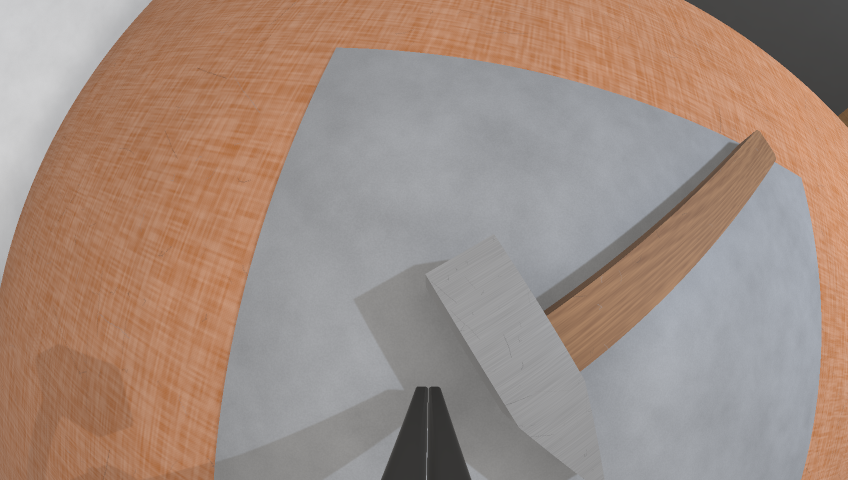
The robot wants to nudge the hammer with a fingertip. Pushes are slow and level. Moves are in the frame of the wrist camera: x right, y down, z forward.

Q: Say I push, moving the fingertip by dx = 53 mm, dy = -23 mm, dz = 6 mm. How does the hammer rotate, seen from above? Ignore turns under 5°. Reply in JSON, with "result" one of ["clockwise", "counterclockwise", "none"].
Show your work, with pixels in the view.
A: The push goes from (428, 397) to (553, 335).
In the view, it goes mostly right.
The center of mass is at (548, 340).
The push's line passes through the center of mass.
Pushing right, through the center of mass, slides it with almost no turn.
Answer: {"result": "none"}
